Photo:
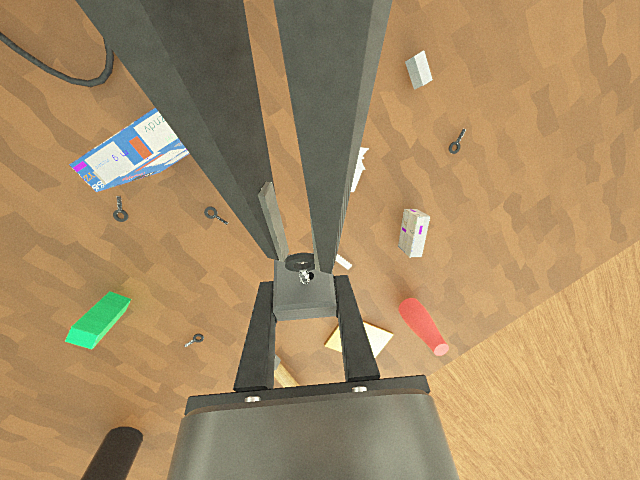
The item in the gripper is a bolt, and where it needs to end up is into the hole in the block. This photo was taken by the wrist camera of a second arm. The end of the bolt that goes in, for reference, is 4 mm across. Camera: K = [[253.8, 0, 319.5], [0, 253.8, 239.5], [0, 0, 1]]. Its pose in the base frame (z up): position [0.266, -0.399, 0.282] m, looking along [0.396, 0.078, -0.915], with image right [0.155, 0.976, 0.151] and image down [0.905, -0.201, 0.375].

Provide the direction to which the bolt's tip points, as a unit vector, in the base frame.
[0.78, -0.03, -0.63]
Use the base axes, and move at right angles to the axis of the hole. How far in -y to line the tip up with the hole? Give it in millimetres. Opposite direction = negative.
-2
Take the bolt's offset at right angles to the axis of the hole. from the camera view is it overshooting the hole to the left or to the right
to the left
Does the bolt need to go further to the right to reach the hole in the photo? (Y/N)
Y
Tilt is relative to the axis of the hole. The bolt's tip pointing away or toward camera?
away
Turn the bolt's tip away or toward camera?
toward
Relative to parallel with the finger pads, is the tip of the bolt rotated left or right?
left
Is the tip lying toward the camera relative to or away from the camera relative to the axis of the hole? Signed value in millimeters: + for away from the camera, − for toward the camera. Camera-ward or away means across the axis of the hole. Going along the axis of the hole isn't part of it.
-2
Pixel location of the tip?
(305, 280)
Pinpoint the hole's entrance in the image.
(309, 276)
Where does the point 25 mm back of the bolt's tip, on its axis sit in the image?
(301, 258)
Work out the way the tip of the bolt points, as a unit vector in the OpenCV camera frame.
[0.00, 0.47, 0.88]
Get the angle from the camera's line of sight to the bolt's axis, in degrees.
19°
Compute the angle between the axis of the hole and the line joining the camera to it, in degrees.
26°
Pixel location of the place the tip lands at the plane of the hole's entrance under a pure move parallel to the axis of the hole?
(305, 281)
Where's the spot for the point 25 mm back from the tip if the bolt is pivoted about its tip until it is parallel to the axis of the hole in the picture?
(299, 251)
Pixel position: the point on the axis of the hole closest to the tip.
(309, 275)
